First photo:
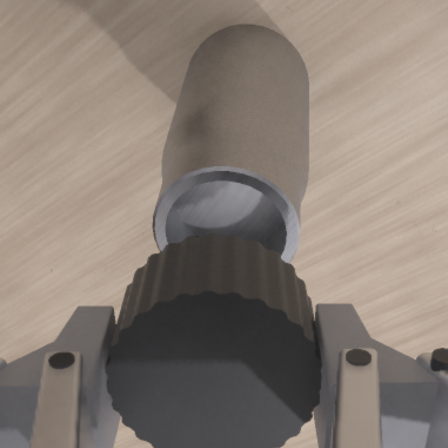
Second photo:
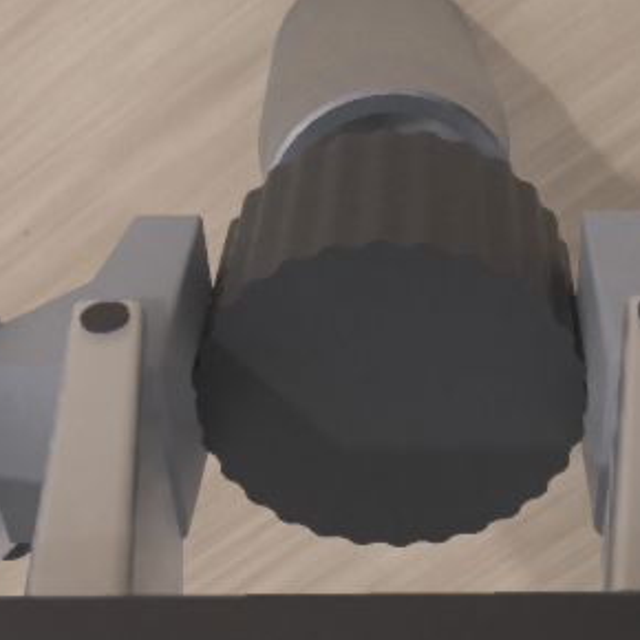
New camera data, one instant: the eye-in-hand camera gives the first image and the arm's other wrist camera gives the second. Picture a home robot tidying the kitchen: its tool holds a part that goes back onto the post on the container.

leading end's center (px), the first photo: (217, 321)
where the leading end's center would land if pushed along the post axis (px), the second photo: (387, 201)
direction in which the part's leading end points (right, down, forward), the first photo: [0.00, -0.60, 0.80]
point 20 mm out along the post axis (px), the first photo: (218, 287)
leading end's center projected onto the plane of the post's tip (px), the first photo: (228, 242)

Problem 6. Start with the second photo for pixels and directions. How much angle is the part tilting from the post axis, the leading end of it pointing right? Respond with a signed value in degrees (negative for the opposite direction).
5

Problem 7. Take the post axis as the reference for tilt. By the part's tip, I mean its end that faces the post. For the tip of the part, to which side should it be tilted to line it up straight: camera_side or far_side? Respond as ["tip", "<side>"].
["tip", "far_side"]

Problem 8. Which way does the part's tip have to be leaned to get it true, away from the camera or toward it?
Away
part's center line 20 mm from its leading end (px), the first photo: (215, 376)
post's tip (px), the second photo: (392, 215)
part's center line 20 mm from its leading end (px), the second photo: (391, 389)
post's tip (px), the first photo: (225, 235)
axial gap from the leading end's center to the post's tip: 29.0 mm

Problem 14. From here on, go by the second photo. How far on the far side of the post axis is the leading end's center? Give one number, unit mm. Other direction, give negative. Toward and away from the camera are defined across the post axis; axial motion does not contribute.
-2.3

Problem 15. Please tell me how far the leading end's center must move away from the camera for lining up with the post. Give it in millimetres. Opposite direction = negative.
2.3
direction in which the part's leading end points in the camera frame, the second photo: [0.00, -0.60, 0.80]
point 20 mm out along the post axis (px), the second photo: (398, 272)
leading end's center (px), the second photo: (396, 284)

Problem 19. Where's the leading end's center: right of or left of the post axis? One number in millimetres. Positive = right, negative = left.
-0.5
